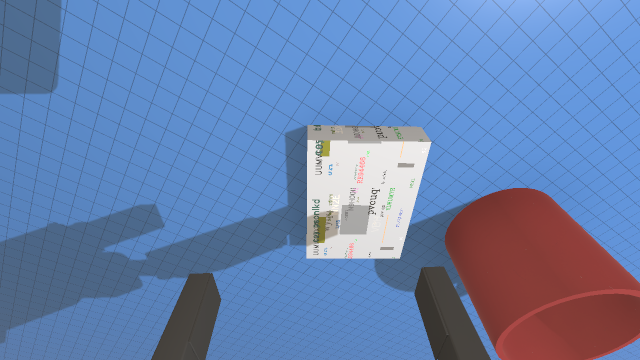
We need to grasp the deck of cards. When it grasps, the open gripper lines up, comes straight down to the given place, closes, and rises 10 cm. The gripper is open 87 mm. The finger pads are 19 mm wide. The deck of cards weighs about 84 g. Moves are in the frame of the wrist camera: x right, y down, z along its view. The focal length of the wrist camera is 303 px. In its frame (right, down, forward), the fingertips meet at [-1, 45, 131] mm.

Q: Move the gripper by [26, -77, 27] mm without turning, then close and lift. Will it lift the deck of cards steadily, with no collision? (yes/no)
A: no

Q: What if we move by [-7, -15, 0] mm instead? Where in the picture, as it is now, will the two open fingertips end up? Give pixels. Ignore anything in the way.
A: [201, 252] and [402, 247]

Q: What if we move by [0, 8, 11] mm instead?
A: [225, 295] and [410, 289]

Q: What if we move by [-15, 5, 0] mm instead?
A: [181, 298] and [382, 292]

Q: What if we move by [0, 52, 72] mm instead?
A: [253, 326] and [383, 322]
